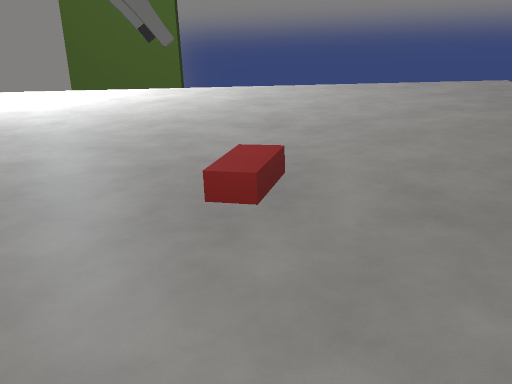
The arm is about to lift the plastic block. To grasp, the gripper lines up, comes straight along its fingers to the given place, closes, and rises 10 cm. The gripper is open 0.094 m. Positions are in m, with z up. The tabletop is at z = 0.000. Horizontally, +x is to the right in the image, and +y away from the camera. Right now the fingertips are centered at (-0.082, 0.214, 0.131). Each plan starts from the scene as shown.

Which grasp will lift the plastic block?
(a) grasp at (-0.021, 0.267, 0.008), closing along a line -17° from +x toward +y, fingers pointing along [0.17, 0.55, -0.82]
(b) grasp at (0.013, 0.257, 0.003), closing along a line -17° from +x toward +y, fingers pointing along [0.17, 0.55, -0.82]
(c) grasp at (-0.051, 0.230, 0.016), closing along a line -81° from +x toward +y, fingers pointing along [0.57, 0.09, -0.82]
(a)

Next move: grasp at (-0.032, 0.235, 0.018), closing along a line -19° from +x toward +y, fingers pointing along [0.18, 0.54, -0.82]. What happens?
It's held firmly, and lifts cleanly.

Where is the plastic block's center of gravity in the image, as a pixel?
(247, 171)
